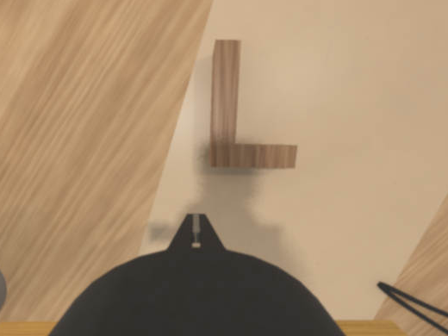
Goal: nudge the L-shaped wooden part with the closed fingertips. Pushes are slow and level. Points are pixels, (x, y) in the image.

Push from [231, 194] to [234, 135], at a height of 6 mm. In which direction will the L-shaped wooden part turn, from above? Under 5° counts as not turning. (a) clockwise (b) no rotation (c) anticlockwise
b

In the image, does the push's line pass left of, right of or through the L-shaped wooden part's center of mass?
Through it

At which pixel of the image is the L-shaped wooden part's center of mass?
[236, 126]

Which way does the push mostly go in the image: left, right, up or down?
up
